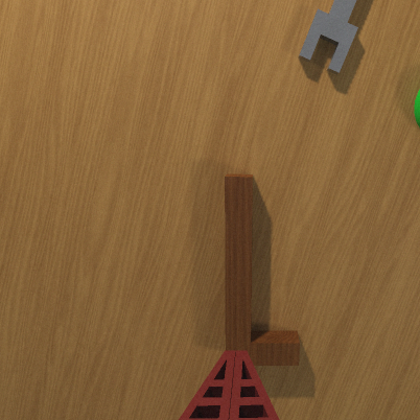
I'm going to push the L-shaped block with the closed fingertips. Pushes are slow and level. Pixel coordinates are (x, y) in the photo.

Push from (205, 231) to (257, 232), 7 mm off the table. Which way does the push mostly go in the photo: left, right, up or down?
right

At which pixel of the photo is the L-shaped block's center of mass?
(246, 287)

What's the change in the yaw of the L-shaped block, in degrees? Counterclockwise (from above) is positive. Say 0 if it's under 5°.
-23
